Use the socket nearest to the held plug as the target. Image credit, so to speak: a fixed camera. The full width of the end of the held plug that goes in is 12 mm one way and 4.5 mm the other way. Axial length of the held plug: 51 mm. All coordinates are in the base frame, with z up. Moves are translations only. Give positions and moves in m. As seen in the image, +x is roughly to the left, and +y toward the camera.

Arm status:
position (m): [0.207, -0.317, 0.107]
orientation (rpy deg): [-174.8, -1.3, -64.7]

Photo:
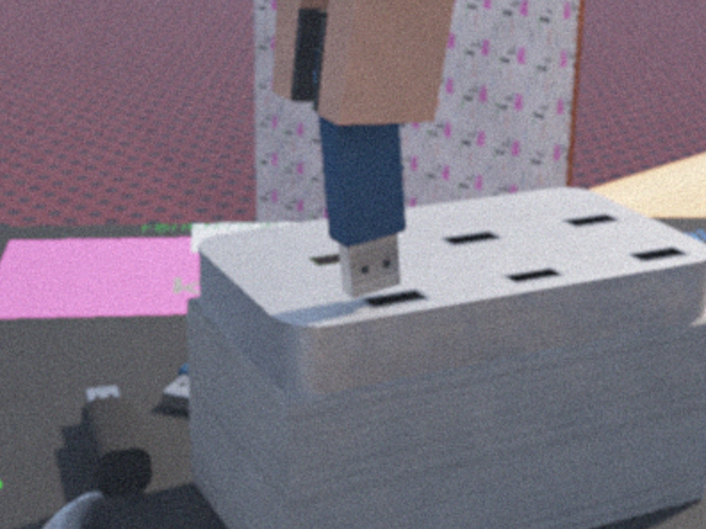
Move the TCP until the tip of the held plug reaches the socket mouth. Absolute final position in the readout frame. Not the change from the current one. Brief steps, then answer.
Now at [0.207, -0.317, 0.107]
Move by [-0.005, -0.001, -0.003]
x: 0.207 - 0.005 = 0.202
y: -0.317 - 0.001 = -0.318
z: 0.107 - 0.003 = 0.104
Final answer: [0.202, -0.318, 0.104]
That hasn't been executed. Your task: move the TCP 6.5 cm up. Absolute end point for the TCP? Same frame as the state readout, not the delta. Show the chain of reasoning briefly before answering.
Now at [0.207, -0.317, 0.107]
Move by [0.000, 0.000, 0.065]
x: 0.207 + 0.000 = 0.207
y: -0.317 + 0.000 = -0.317
z: 0.107 + 0.065 = 0.172
Final answer: [0.207, -0.317, 0.172]
